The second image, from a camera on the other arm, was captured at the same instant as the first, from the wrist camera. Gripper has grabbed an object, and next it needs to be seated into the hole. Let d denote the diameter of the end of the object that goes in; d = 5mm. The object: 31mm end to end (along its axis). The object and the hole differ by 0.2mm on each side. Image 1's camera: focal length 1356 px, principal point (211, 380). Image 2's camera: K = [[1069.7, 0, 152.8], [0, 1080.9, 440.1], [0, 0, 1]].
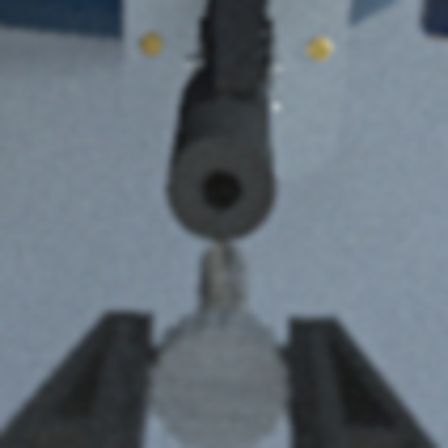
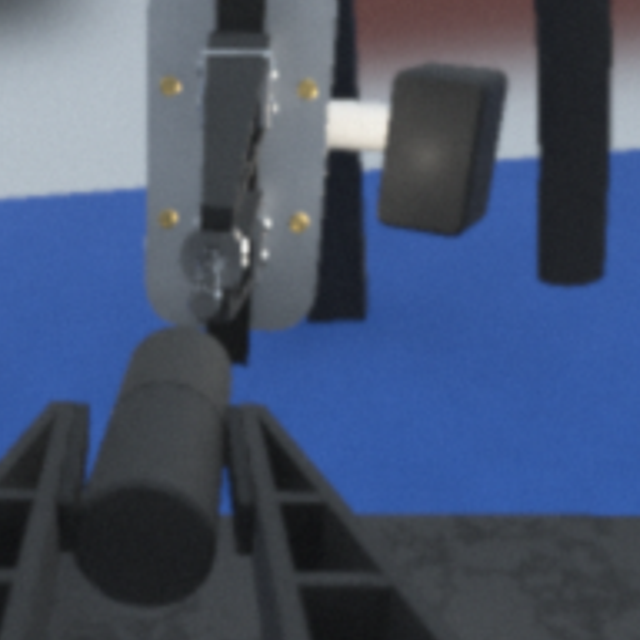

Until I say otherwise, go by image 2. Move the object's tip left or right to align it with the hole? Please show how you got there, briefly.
Leading end at (203, 304), hole at (179, 376)
Gap along the axis ≈ 29.5 mm
Pushed straight in, it lands at (190, 373)
Its miss has a component of 10.1 px right
Scale that way ≈ 7.68 px/mm
Offset = 10.1 / 7.68 = 1.3 mm
So: left

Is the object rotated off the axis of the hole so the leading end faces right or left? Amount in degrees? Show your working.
Leading end at (203, 304)
30 mm back along its center line: (213, 253)
If it were straight, that would be at (213, 253)
The difference has a component of 0.0 px right
At about 5.55 px/mm, that's 0.0 / 5.55 = 0.0 mm
Its rear end leans asin(0.0 / 30) = 0° that way
So: 0 degrees

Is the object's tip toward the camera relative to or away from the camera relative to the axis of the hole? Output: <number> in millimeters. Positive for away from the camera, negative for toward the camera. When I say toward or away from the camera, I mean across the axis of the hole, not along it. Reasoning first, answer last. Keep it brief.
Image 2: leading end at (203, 304), hole at (179, 376)
Image 1: leading end at (223, 263), hole at (221, 190)
Let g be the gap along the axis, d the offset away from image 2's camera, and s the offset to the right in image 2
s ≈ 1.3 mm
In image 2 it looks 11.6 mm out along the axis: 0.37 g - 0.93 d + 0.01 s = 11.6
In image 1 it looks 0.5 mm across the axis (right is positive): -0.98 d - 0.18 s = 0.5
Solving: g = 29.4 mm, d = -0.7 mm
So: -0.7

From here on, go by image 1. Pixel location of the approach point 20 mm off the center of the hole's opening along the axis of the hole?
(218, 245)

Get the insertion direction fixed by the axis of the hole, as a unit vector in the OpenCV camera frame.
[0.02, -0.43, 0.90]

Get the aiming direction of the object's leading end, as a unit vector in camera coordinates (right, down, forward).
[0.02, -0.43, 0.90]

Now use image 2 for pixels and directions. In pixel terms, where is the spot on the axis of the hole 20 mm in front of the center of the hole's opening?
(190, 326)

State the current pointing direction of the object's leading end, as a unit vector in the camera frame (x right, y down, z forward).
[-0.10, 0.42, -0.90]

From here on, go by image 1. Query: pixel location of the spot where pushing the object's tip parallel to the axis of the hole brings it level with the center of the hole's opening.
(225, 179)

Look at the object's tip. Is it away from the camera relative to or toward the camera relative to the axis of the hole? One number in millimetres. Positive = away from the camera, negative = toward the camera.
-1.4

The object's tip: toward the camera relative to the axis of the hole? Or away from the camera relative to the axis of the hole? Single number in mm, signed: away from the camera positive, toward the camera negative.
-1.4
